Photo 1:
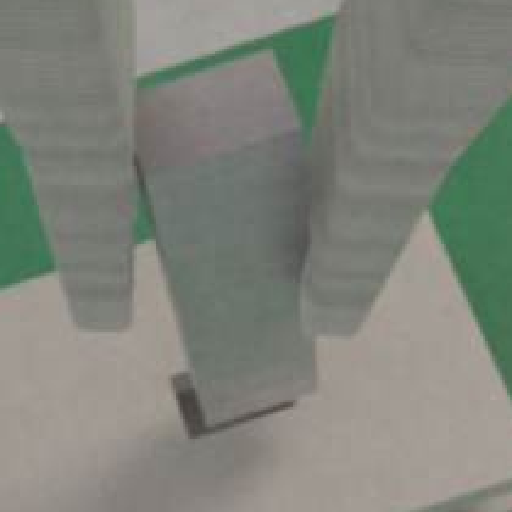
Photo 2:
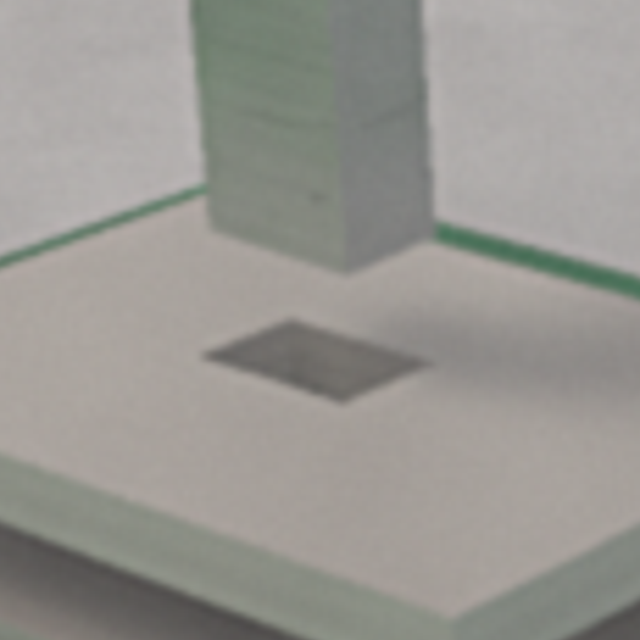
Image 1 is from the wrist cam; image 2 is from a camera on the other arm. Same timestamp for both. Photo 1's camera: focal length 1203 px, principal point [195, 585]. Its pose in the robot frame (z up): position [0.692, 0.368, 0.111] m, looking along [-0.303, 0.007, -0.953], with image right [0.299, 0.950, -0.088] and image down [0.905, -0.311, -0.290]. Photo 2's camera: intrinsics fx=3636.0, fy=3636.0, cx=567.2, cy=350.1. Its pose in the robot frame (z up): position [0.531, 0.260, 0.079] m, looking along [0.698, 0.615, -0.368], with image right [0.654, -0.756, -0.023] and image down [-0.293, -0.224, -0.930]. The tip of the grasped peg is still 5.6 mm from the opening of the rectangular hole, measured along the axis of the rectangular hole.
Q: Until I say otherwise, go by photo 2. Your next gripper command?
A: Swing the grasped peg's tail end 3 degrees away from the camera, pivoting on its bottom. Shift the grasped peg 1 mm left and 2 mm towards the camera. Then guide it straight in.

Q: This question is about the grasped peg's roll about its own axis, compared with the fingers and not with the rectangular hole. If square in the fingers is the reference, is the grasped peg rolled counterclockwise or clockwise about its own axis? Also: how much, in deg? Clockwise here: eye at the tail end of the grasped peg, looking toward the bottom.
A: counterclockwise, 16 degrees

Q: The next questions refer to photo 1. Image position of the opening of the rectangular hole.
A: [232, 391]

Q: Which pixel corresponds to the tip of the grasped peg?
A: [252, 378]

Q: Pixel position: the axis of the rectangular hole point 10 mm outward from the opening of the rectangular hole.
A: [225, 335]

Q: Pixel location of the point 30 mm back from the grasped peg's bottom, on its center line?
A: [211, 131]

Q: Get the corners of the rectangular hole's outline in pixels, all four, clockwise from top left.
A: [168, 377], [274, 342], [298, 405], [190, 440]

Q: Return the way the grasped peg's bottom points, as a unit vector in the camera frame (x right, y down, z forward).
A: [0.12, 0.33, 0.94]

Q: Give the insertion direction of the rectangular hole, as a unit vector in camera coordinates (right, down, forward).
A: [0.09, 0.29, 0.95]

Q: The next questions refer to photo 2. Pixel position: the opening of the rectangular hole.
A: [316, 359]

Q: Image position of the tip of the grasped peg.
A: [322, 233]

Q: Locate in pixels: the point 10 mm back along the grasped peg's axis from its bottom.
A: [307, 38]

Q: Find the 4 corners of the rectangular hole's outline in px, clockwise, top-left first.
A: [196, 356], [290, 318], [436, 363], [343, 403]

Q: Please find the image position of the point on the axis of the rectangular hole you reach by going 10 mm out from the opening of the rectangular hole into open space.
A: [305, 164]

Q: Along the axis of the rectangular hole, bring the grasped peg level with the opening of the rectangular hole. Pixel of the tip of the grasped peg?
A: [327, 340]

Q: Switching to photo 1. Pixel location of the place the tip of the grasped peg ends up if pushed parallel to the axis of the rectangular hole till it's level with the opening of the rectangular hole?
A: [254, 407]

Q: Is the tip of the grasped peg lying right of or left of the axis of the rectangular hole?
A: right
